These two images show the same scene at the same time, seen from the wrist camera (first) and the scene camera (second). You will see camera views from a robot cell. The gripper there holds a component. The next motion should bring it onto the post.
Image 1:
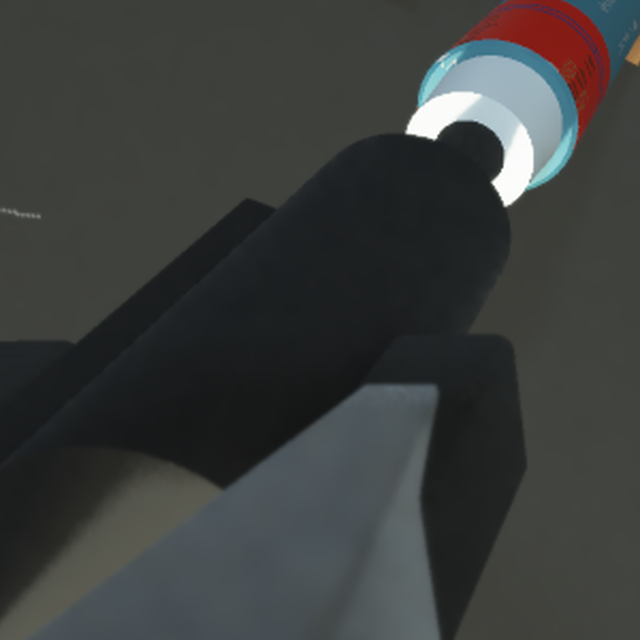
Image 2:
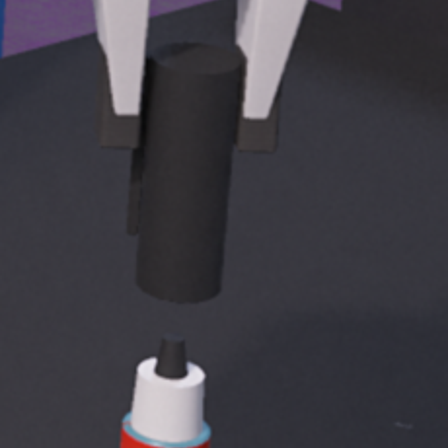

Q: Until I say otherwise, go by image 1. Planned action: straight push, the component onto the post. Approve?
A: Yes. It's lined up and straight, so guide it straight on.
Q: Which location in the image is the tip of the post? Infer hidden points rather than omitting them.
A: (448, 180)
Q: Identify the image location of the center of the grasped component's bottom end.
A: (411, 226)
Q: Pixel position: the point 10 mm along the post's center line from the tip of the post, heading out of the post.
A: (419, 215)
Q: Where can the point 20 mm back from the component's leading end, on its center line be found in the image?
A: (336, 321)
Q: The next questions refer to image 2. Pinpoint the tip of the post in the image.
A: (173, 337)
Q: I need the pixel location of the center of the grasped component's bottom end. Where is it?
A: (178, 284)
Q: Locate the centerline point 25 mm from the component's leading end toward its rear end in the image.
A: (186, 179)
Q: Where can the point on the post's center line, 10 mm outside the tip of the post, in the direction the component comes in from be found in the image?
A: (177, 295)
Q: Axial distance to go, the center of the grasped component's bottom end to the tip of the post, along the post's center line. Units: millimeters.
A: 12.6 mm
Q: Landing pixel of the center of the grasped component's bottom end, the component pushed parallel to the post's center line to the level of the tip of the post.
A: (173, 337)
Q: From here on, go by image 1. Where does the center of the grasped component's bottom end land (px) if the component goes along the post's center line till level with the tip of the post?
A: (448, 180)
